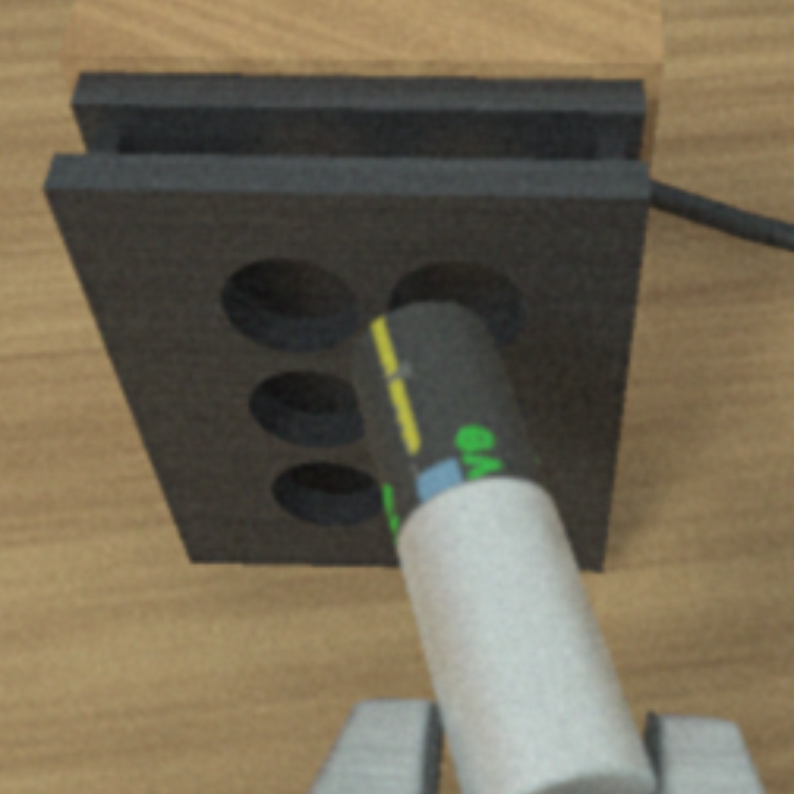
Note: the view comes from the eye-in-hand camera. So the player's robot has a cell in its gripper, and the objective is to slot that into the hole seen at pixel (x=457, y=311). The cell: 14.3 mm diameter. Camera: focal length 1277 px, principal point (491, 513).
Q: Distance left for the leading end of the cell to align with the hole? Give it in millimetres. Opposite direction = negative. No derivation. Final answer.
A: -3.5
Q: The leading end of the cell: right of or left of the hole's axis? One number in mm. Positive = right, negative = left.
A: -3.5
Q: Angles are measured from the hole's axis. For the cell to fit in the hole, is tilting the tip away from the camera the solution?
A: No
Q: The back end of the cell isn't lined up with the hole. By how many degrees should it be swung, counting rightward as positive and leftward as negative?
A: -15.9°
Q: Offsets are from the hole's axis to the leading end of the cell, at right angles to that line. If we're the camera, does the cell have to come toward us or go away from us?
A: away from us
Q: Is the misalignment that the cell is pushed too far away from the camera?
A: No
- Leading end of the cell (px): (421, 354)
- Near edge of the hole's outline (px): (461, 261)
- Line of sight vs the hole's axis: 47.8 deg
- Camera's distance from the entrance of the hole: 14.8 cm
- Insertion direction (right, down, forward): [0.03, -0.84, 0.55]
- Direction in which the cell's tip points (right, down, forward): [-0.25, -0.77, 0.59]
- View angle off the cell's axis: 46.1 deg
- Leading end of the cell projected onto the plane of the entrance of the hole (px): (431, 225)
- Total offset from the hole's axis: 13.4 mm
